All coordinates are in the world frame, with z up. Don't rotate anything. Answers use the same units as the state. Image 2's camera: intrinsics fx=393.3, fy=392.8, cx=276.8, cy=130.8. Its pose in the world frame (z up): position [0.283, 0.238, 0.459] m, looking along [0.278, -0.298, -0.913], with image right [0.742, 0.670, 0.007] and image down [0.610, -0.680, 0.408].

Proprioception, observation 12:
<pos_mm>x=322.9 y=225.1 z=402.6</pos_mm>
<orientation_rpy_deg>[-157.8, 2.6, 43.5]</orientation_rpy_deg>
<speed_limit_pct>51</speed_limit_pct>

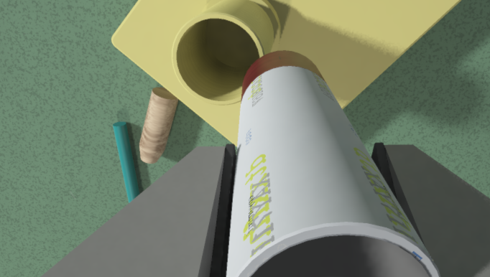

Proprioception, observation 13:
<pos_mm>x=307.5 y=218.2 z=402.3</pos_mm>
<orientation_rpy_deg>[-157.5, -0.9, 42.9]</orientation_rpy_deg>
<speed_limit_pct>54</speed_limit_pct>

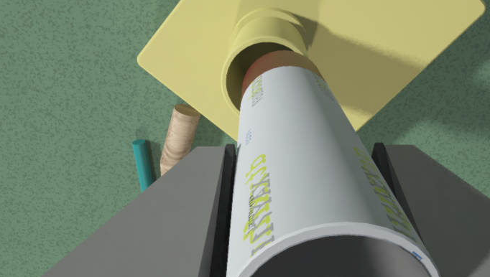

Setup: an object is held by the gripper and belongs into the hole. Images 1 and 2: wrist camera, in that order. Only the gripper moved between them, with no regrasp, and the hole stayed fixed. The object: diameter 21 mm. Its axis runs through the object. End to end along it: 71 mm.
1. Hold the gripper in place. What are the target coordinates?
x=307.5 y=218.2 z=402.3

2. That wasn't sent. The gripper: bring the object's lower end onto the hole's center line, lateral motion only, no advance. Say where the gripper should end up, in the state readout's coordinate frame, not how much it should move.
x=304.4 y=215.7 z=402.3

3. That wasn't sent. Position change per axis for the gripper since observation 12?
x=-15.4 y=-6.9 z=-0.3

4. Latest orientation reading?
[-157.5, -0.9, 42.9]
